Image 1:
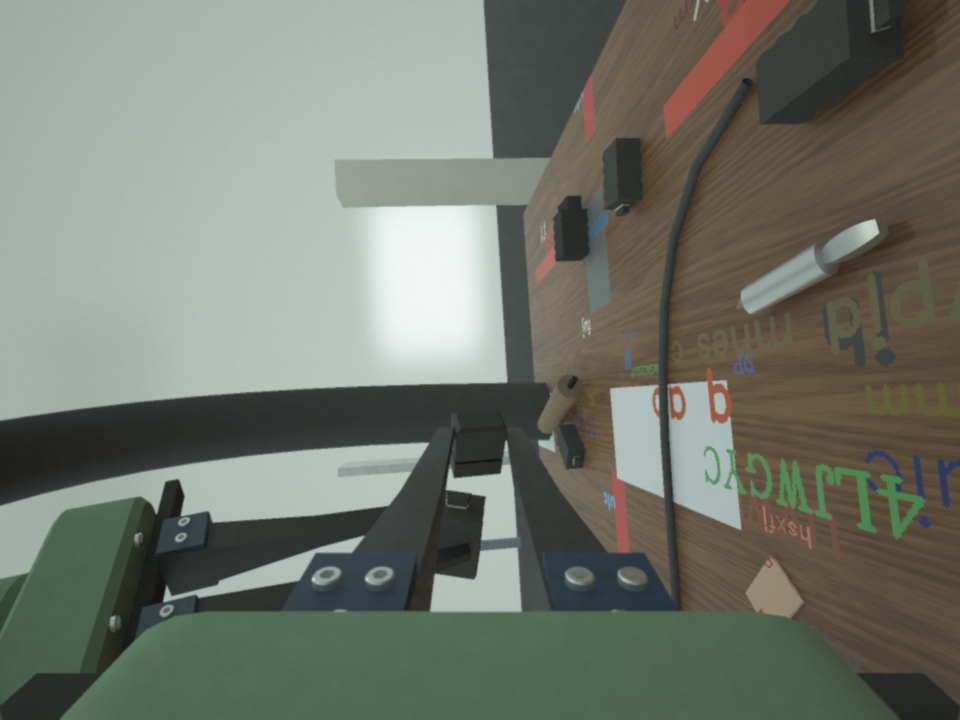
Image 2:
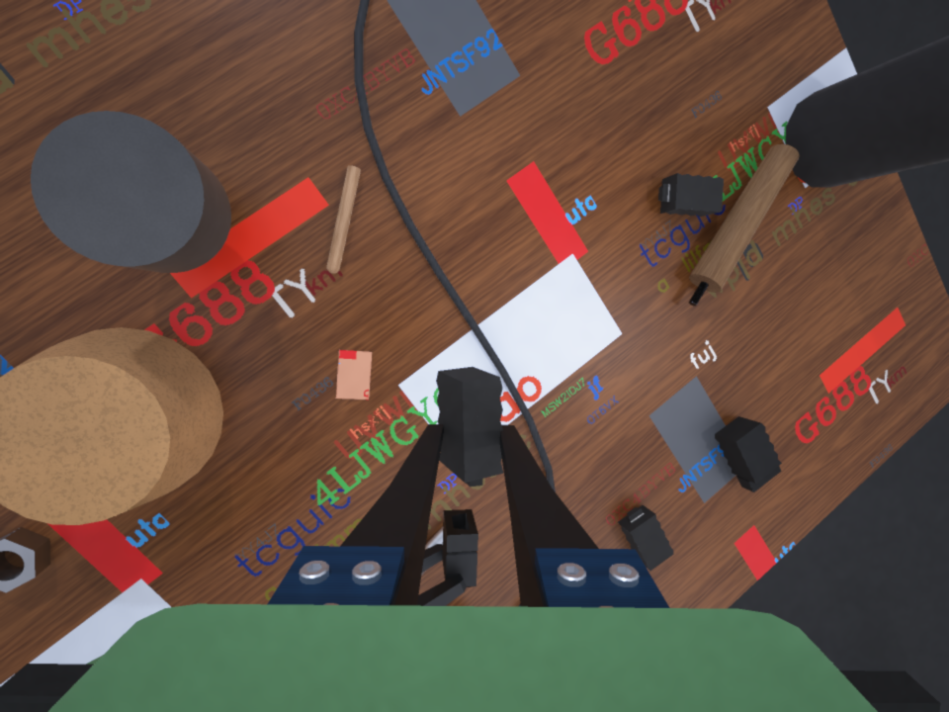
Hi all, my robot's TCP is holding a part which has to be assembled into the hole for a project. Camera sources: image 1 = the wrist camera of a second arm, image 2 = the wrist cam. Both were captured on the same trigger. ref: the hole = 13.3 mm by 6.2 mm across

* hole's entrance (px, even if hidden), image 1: [474, 465]
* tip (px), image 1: [458, 495]
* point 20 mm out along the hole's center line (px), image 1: [470, 499]
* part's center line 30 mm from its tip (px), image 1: [455, 543]
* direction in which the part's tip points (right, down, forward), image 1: [0.07, -0.88, -0.47]
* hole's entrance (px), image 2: [460, 521]
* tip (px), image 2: [470, 481]
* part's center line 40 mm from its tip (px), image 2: [468, 381]
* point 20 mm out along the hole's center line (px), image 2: [461, 475]
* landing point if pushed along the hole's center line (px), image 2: [468, 527]
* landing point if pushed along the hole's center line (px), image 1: [461, 461]

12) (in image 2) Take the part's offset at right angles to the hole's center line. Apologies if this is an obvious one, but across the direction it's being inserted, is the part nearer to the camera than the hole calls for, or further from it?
nearer

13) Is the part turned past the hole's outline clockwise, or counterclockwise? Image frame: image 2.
counterclockwise

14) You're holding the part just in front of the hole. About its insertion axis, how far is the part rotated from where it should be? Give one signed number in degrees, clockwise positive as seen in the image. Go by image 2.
-19.5°

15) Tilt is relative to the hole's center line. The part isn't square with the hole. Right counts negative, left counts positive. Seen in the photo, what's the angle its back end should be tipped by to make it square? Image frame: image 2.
-3.1°

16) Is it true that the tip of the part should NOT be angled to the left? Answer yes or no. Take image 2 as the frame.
no

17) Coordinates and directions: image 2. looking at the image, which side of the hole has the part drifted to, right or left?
right

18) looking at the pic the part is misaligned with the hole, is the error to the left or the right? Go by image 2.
to the right

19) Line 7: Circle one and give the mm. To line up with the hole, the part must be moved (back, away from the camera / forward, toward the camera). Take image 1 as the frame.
Forward, toward the camera, 2 mm

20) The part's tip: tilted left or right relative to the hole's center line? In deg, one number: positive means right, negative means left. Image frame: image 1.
-1.1
